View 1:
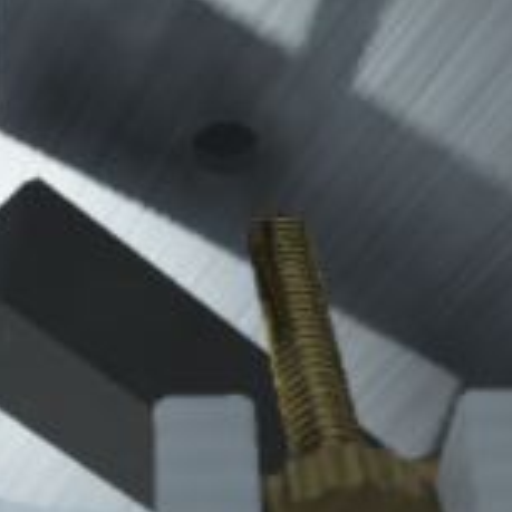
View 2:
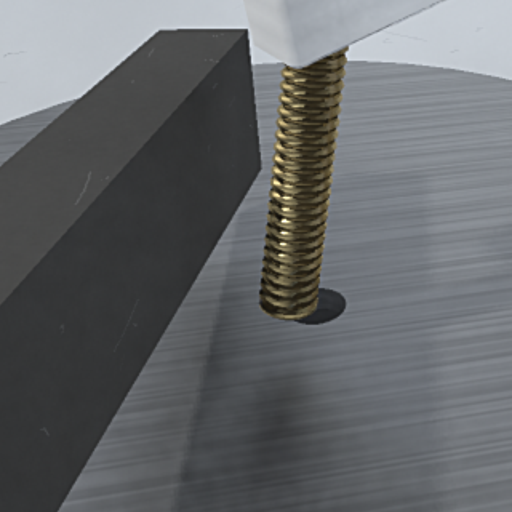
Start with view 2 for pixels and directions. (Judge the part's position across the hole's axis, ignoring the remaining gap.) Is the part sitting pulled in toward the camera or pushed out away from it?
Pulled in toward the camera, 7.0 mm.

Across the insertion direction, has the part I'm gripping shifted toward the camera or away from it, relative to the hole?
It has shifted toward the camera.

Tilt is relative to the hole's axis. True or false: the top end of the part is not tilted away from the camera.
False

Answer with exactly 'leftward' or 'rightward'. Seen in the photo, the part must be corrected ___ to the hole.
rightward

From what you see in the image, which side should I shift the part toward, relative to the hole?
The right

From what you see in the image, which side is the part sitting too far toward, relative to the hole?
The left

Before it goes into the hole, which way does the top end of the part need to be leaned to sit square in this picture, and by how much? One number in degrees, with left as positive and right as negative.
10°

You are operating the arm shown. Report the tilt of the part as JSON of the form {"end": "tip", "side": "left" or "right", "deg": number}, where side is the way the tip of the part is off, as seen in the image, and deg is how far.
{"end": "tip", "side": "left", "deg": 10}
